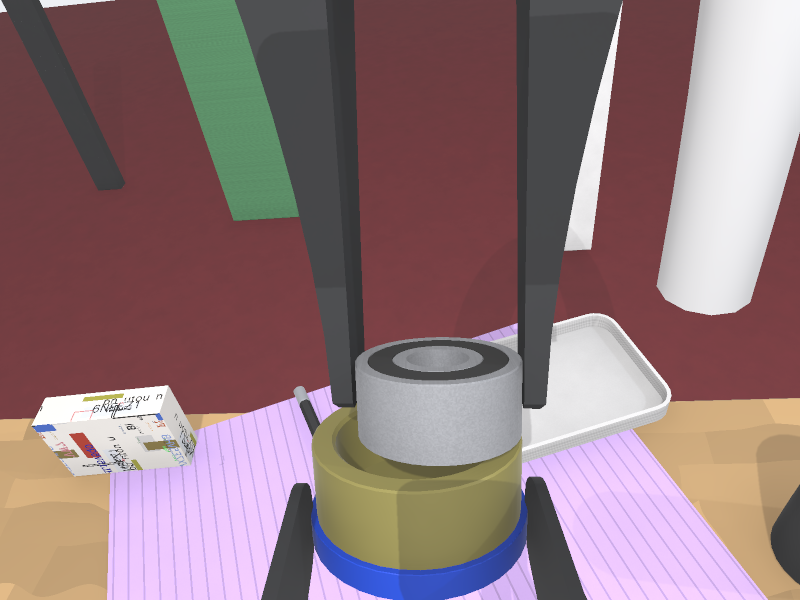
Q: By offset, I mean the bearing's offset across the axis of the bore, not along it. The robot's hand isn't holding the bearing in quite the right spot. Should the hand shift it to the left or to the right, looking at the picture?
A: It should shift it to the left.
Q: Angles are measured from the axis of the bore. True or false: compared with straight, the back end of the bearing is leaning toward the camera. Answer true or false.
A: false
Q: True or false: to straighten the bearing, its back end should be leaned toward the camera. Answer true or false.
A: true
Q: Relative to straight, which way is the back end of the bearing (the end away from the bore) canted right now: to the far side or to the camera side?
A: Far side
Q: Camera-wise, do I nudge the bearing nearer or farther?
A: farther
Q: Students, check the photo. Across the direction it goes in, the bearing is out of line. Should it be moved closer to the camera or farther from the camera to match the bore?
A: Farther
